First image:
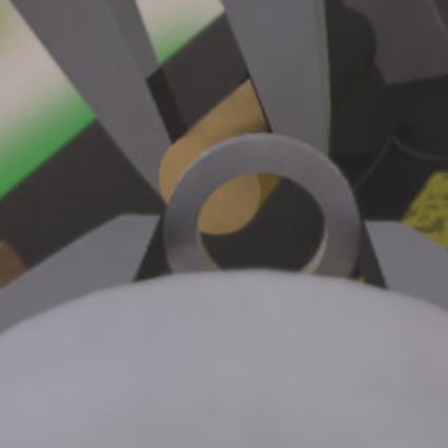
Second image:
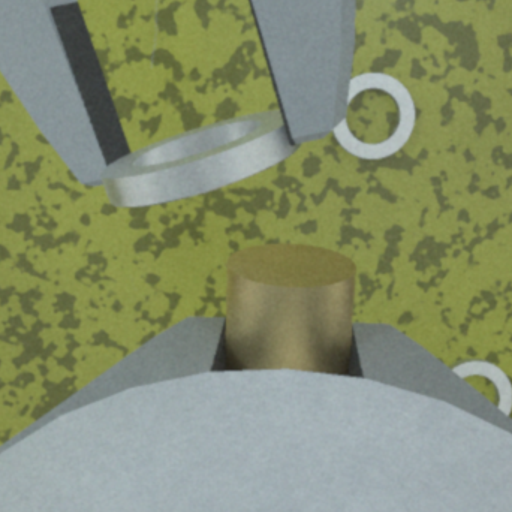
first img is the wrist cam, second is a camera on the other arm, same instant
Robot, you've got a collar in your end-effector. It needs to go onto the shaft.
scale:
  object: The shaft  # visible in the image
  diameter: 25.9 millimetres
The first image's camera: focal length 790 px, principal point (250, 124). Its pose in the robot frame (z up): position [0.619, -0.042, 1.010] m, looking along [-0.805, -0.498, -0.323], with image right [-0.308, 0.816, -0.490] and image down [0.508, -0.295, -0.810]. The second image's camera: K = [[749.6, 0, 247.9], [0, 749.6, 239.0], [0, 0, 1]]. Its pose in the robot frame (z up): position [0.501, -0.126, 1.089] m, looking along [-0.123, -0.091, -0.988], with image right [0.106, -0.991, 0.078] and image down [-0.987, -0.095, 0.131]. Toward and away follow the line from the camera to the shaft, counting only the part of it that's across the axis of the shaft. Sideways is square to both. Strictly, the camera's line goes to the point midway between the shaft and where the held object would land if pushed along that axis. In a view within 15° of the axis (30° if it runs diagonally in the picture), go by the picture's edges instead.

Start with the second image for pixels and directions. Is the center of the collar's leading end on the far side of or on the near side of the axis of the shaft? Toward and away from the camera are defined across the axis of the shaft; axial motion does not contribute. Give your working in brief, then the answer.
The second image: leading end at (206, 170), shaft at (291, 263)
The first image: leading end at (261, 224), shaft at (208, 185)
Let g be the gap along the axis, d the offset away from the second image's camera, and s the offset to the right in the second image
s ≈ -17.6 mm
In the second image it looks 18.0 mm out along the axis: 0.94 g + 0.34 d + 0.02 s = 18.0
In the first image it looks 14.0 mm across the axis (right is positive): 0.88 d - 0.47 s = 14.0
Solving: g = 17.2 mm, d = 6.5 mm
So: Far side
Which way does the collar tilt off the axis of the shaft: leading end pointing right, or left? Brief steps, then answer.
Leading end at (206, 170)
10 mm back along its center line: (190, 122)
If it were straight, that would be at (206, 120)
The difference has a component of 15.8 px left
At about 5.07 px/mm, that's 15.8 / 5.07 = 3.1 mm
Its tail end leans asin(3.1 / 10) = 18° that way, so its leading end points right
So: Right
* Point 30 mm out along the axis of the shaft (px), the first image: (155, 242)
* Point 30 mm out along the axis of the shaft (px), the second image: (298, 113)
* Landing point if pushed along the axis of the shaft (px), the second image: (205, 250)
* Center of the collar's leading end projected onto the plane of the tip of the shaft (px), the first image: (284, 192)
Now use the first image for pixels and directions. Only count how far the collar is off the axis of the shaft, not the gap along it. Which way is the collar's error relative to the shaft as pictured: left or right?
Right
